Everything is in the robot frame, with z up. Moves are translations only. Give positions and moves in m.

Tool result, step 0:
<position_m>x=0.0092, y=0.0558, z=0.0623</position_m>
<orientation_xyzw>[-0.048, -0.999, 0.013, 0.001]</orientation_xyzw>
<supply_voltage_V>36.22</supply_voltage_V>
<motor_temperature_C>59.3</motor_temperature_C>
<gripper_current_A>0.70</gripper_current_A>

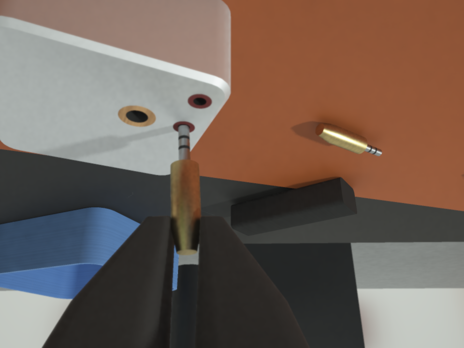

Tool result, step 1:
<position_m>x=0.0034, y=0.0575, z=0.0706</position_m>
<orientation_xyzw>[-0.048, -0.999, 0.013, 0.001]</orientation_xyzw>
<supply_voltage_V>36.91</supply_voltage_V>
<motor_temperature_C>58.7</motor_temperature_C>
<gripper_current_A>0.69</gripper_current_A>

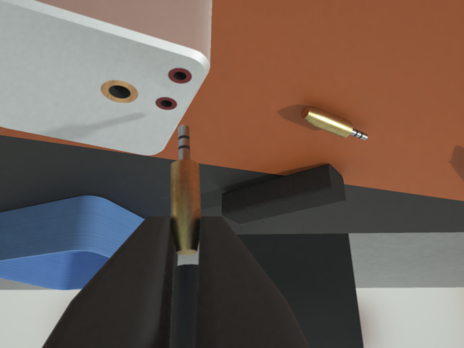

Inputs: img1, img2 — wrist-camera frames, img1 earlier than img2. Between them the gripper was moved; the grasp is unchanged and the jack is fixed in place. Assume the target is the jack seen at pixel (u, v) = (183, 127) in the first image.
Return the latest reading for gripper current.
0.69 A
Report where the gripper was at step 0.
x=0.0092, y=0.0558, z=0.0623
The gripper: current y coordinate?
0.0575 m
